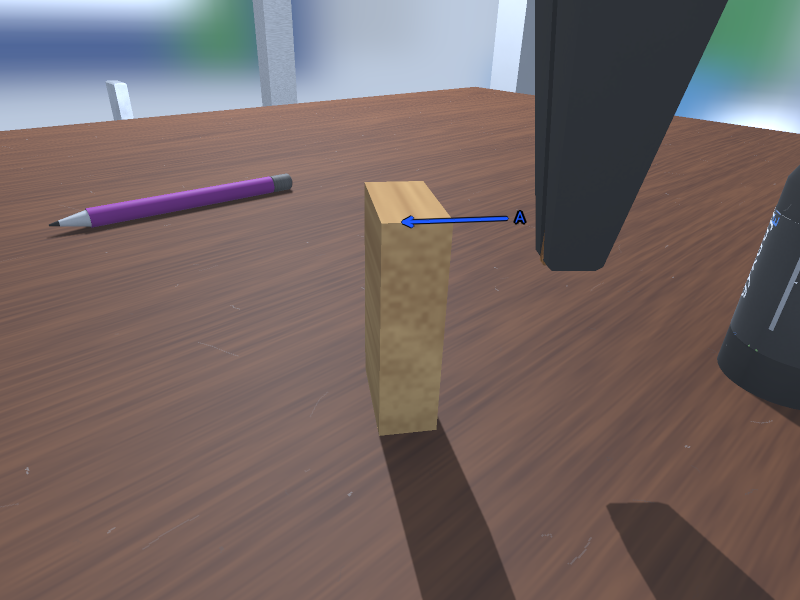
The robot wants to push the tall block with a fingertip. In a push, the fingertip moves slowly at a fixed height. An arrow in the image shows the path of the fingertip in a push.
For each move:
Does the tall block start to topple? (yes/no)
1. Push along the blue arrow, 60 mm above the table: yes
